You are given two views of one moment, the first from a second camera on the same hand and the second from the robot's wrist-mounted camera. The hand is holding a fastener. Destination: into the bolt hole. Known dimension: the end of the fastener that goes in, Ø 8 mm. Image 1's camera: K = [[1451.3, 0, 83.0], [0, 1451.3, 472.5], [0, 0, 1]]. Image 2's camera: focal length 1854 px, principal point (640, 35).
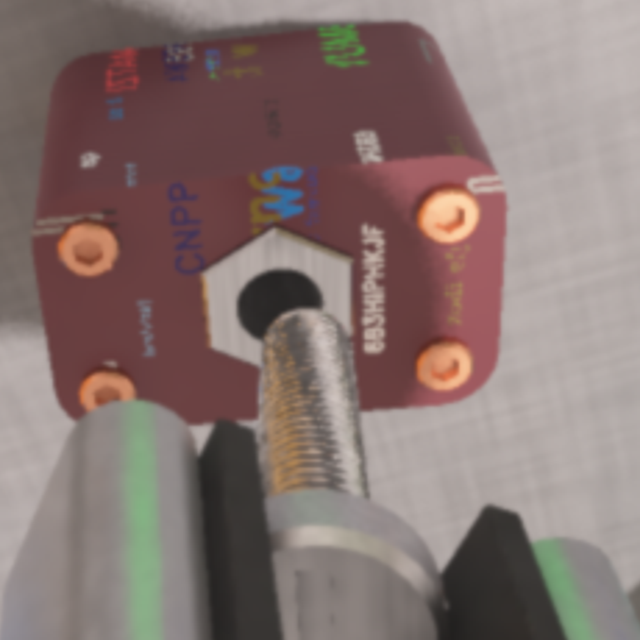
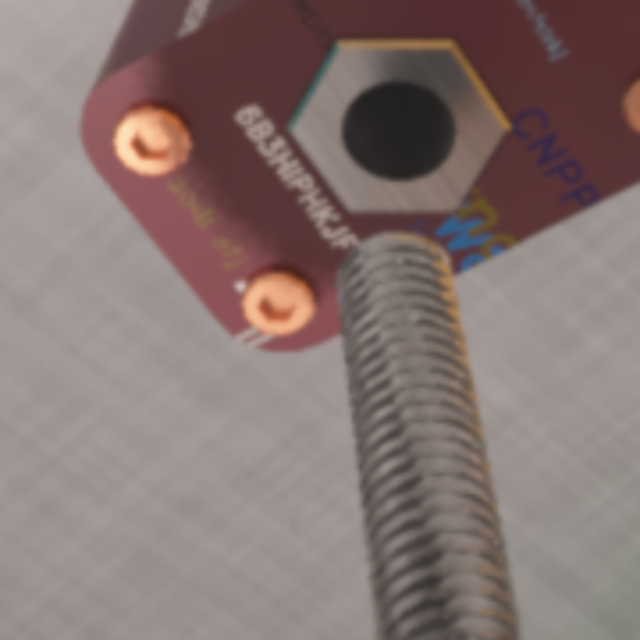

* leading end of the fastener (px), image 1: (306, 349)
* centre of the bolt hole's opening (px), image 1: (279, 306)
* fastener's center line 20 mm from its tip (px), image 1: (309, 443)
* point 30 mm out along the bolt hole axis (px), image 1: (308, 495)
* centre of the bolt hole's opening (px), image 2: (398, 131)
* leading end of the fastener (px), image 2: (393, 273)
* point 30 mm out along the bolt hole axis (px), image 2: (365, 375)
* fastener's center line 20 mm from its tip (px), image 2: (427, 493)
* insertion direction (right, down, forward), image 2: [-0.05, -0.43, 0.90]
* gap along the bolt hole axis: 13.4 mm
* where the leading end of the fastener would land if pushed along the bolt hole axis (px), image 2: (406, 174)
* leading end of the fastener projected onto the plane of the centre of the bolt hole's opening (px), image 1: (293, 275)

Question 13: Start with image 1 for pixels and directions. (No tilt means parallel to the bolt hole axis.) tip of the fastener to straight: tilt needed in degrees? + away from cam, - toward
-12°

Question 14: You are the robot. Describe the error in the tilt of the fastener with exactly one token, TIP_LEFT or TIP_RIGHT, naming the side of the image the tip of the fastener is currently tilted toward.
TIP_RIGHT

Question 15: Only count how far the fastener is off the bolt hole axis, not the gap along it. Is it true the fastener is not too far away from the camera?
Yes

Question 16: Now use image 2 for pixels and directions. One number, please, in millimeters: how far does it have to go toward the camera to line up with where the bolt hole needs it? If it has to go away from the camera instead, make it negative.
+3.5 mm

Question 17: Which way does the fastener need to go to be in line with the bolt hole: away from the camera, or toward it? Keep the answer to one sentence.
It needs to go toward the camera.

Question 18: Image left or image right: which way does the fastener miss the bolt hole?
Image right

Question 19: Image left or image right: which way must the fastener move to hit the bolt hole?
Image left
